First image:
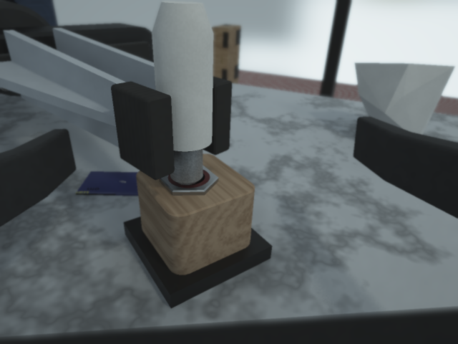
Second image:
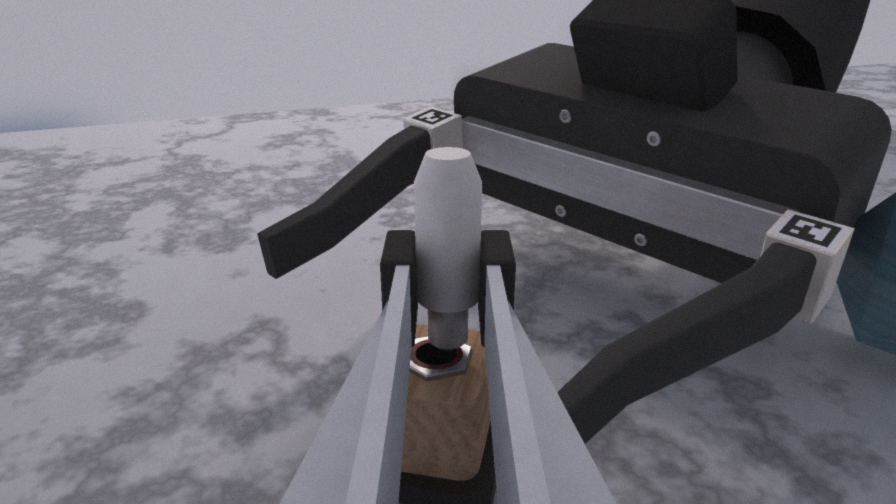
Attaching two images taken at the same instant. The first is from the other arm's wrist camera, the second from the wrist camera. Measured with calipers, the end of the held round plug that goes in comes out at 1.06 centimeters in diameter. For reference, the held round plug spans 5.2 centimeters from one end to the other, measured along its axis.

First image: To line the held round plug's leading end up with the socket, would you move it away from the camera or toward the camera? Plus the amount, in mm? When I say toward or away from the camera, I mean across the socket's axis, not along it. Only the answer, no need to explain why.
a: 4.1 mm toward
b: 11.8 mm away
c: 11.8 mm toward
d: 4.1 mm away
d
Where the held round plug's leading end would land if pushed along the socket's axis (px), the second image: (448, 347)
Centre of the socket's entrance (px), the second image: (435, 353)
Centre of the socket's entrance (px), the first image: (189, 176)
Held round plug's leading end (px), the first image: (186, 179)
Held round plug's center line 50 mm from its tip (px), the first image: (182, 10)
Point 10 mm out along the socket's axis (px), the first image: (188, 150)
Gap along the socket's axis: 1.5 mm
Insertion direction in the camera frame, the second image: [0.00, 0.91, 0.42]
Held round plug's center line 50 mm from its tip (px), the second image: (448, 161)
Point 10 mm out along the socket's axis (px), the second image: (435, 320)

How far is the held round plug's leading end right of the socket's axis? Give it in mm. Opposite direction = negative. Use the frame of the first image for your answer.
-0.8

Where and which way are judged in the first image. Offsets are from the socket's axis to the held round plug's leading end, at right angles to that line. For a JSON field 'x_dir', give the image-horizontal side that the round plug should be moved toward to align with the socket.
right
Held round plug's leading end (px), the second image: (448, 342)
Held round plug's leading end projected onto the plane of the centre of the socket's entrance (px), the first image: (187, 183)
